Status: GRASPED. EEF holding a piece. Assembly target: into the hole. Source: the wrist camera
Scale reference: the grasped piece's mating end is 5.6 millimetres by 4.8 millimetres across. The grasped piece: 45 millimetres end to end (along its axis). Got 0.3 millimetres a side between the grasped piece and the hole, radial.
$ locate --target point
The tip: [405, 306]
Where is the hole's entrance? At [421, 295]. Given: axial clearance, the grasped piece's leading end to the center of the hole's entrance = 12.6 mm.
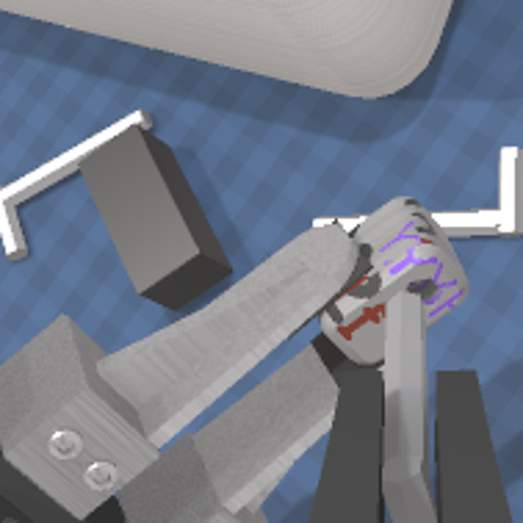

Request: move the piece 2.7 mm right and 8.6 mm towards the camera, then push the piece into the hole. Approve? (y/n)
No. That move goes the wrong way. Tilt the piece's rear end 10° right and 9° away from the camera, pivoting on its tip. Roll it 22° counterclockwise, as seen from its rear end. Shift the piece 2.7 mm right and 8.6 mm away from the camera. Then guide it straight in.
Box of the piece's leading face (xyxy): [386, 290, 424, 322]
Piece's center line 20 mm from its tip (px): [405, 382]
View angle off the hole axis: 36°
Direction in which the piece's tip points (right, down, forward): [0.00, -0.28, 0.96]
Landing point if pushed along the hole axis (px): [386, 258]
